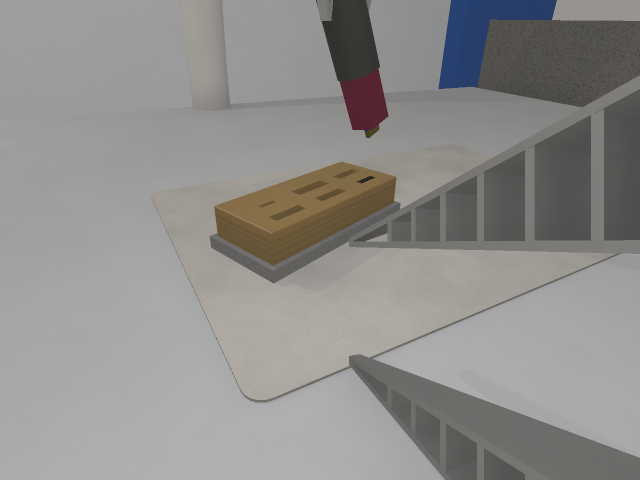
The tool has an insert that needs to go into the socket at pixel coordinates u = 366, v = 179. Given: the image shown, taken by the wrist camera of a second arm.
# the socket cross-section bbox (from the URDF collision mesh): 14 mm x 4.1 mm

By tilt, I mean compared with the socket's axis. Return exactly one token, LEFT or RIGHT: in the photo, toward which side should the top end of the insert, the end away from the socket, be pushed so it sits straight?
RIGHT
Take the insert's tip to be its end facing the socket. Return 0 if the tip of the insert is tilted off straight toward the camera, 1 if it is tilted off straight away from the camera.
1
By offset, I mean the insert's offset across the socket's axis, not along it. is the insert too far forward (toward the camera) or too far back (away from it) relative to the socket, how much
too far back, 25.1 mm
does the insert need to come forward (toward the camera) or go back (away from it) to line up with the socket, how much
forward, 25.1 mm
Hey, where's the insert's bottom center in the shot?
(373, 133)
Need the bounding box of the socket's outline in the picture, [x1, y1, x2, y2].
[356, 175, 375, 183]
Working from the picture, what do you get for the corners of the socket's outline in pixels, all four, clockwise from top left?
(356, 181), (370, 175), (375, 177), (361, 183)
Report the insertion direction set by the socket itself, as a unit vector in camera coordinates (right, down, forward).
[-0.01, 0.87, 0.48]
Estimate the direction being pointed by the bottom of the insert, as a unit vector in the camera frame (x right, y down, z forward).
[0.29, 0.79, 0.54]
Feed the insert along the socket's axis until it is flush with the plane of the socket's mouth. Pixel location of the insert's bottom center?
(370, 166)
